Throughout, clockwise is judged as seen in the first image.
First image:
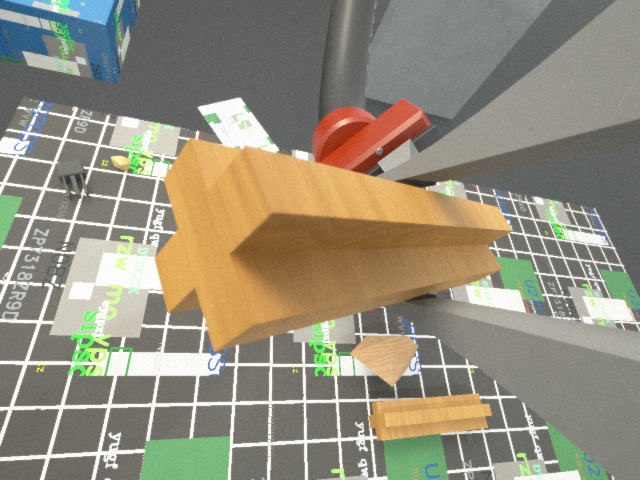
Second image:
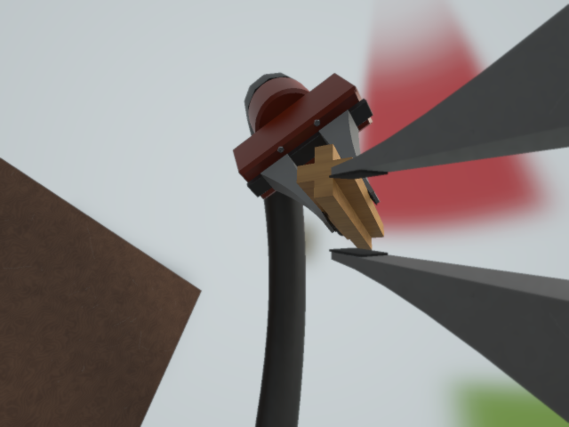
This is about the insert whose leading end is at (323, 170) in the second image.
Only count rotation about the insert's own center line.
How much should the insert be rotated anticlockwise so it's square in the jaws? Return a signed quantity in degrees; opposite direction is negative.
-30.6
